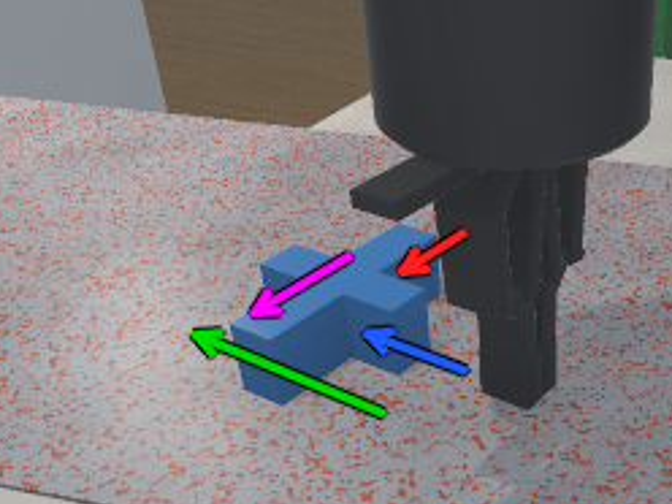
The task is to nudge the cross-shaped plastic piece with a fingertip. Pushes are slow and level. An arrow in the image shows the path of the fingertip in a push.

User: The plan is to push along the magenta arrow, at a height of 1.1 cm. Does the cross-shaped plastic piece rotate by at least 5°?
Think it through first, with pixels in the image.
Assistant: The push goes from [348, 256] to [254, 312].
In the image, it goes mostly left.
The center of mass is at [345, 307]. Projected to the push's height, it's at [346, 316].
The push's line passes above the center of mass.
Pushing left, above the center of mass, turns it counterclockwise.
Answer: Yes
